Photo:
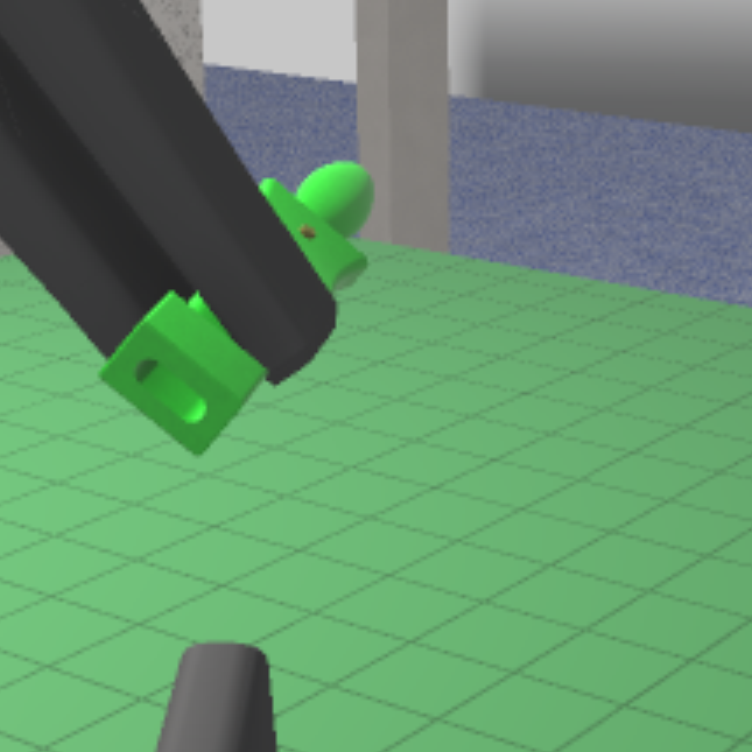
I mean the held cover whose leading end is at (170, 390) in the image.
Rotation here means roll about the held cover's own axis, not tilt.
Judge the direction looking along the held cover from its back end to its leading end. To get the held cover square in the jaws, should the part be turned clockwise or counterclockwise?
counterclockwise
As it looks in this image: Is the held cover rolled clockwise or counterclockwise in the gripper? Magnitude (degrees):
counterclockwise, 14°
